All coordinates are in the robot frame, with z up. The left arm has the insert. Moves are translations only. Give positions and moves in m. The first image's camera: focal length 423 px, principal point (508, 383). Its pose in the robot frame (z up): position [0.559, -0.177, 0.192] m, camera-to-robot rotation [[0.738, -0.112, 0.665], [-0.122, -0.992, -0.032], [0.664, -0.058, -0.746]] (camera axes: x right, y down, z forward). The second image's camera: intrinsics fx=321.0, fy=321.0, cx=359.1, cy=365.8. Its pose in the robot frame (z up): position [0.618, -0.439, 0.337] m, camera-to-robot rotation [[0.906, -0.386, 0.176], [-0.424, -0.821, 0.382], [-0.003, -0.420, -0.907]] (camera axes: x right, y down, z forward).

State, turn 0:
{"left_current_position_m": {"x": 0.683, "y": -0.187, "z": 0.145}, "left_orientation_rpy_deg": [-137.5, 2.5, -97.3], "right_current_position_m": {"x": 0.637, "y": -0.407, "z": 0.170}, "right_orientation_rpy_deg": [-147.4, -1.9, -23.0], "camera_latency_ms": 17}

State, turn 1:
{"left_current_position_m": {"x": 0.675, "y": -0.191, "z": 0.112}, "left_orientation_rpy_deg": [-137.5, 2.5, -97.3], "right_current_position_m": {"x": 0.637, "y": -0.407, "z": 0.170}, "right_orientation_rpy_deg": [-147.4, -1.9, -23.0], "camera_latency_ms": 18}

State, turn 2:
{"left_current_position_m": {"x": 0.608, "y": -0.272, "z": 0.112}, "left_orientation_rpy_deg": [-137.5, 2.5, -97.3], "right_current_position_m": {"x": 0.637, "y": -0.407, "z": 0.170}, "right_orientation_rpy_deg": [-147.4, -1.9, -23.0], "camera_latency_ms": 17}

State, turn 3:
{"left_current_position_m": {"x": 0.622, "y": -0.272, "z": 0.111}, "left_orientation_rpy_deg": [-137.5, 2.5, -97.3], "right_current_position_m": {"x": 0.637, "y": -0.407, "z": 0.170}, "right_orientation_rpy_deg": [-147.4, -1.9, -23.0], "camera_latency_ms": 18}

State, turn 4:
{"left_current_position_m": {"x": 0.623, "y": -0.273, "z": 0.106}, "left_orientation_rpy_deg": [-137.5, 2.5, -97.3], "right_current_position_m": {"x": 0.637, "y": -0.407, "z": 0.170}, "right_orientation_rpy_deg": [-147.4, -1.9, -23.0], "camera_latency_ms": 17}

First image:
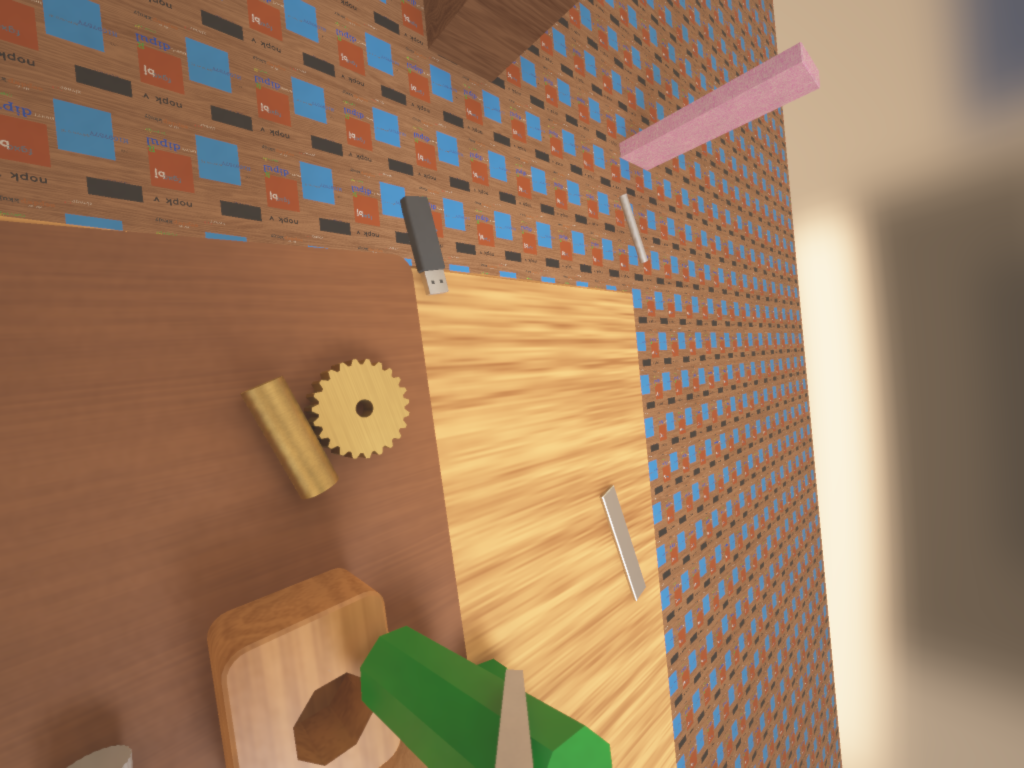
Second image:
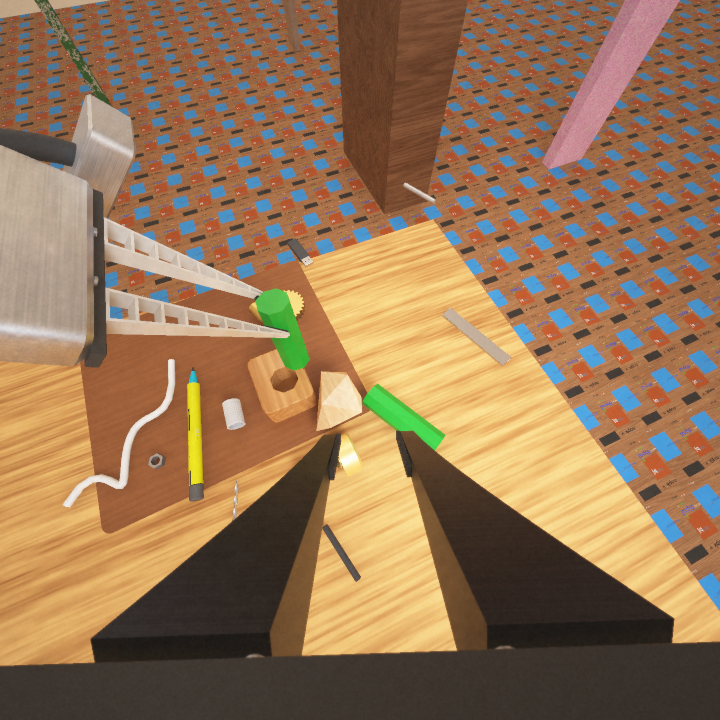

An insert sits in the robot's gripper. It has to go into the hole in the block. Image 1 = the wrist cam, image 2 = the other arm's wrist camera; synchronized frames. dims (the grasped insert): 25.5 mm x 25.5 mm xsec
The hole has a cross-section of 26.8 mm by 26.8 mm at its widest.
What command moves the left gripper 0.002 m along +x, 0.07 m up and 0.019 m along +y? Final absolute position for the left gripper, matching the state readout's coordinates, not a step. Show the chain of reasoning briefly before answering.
Now at {"x": 0.623, "y": -0.273, "z": 0.106}
Move by {"x": 0.002, "y": 0.019, "z": 0.070}
x: 0.623 + 0.002 = 0.625
y: -0.273 + 0.019 = -0.254
z: 0.106 + 0.070 = 0.176
So: {"x": 0.625, "y": -0.254, "z": 0.176}
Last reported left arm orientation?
[-137.5, 2.5, -97.3]
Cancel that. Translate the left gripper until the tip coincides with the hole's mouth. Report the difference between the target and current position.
{"x": -0.019, "y": -0.011, "z": -0.010}
